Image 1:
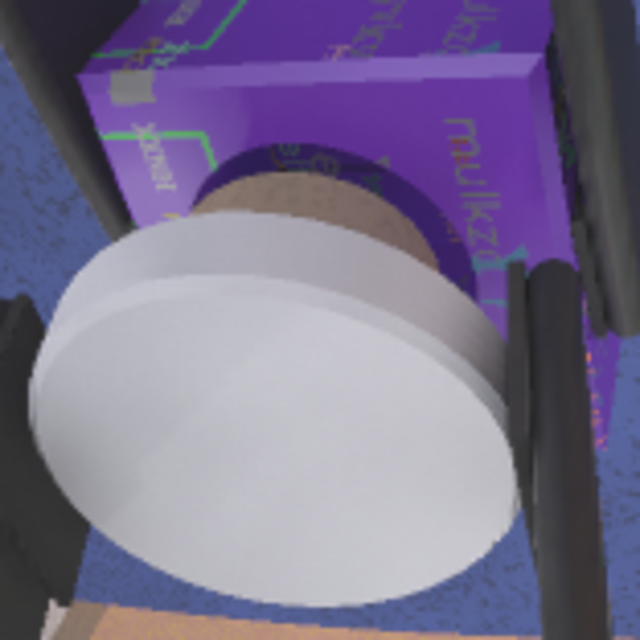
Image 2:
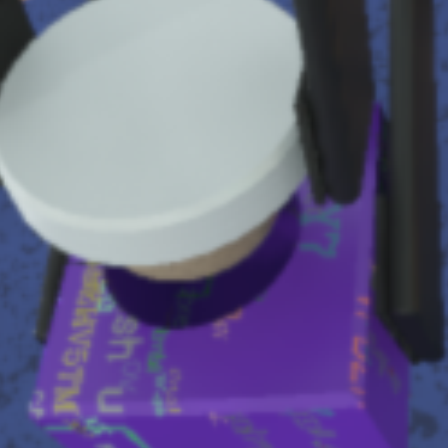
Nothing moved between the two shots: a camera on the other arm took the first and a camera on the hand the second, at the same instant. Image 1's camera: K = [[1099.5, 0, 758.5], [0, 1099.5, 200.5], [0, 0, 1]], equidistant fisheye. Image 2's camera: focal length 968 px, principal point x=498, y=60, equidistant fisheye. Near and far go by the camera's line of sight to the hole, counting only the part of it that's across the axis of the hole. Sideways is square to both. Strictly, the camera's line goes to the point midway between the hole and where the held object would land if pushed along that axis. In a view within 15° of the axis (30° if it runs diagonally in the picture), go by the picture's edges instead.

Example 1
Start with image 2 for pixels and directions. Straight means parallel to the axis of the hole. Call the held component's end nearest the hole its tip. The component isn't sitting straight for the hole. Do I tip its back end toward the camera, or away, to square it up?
Away
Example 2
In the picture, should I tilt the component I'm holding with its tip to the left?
No
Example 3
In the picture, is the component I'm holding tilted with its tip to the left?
Yes
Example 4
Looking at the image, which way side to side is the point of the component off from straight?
Left
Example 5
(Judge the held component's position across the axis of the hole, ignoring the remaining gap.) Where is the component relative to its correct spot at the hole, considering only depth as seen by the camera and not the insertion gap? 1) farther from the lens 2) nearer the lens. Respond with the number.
1
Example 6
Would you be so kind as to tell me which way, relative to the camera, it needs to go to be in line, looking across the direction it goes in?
Toward the camera
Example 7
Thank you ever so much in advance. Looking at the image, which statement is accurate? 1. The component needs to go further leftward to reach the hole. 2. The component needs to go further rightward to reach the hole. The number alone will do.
1
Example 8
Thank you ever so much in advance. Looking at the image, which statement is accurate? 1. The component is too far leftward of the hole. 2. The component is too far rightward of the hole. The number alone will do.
2
